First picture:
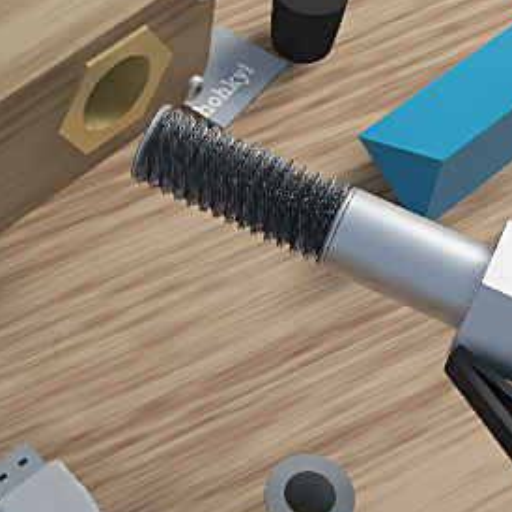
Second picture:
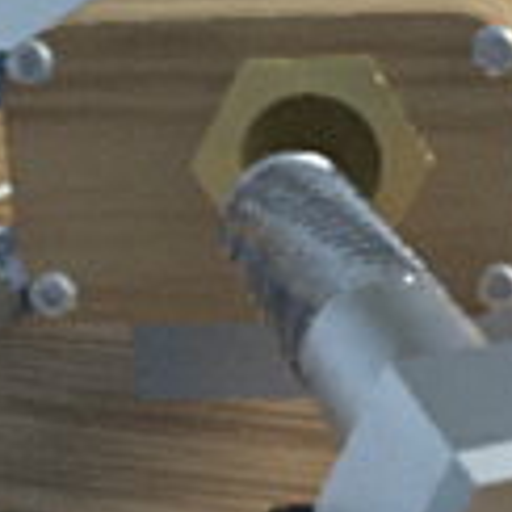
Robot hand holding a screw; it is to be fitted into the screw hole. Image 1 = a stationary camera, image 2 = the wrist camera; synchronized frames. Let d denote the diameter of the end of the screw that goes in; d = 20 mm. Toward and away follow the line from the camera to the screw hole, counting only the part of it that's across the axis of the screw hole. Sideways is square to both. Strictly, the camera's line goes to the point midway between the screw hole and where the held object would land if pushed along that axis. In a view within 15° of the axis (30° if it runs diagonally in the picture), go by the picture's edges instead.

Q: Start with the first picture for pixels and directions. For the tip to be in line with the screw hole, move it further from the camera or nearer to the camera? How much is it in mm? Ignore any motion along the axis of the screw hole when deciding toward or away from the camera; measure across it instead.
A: nearer, 2.5 mm
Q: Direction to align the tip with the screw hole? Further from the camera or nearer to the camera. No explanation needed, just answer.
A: nearer
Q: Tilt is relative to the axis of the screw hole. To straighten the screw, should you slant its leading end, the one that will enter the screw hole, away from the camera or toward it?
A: away
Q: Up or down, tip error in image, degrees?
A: Down 16°
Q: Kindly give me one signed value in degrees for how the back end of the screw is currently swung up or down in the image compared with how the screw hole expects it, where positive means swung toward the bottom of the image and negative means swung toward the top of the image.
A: -16°
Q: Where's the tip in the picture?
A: (148, 141)
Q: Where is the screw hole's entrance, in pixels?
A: (116, 92)
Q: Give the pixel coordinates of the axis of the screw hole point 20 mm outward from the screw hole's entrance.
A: (176, 143)
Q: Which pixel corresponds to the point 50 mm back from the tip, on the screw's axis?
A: (349, 232)
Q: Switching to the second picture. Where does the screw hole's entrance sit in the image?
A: (310, 164)
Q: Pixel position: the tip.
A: (287, 218)
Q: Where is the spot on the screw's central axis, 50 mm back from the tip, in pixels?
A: (392, 365)
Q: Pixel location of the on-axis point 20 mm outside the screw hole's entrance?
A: (293, 204)
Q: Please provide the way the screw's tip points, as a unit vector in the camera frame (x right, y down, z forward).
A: [-0.43, -0.33, 0.84]
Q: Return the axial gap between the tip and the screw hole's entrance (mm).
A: 13.1 mm
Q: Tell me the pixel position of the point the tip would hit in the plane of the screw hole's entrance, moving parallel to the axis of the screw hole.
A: (298, 191)
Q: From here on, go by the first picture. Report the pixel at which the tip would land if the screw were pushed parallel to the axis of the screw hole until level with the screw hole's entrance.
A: (110, 108)
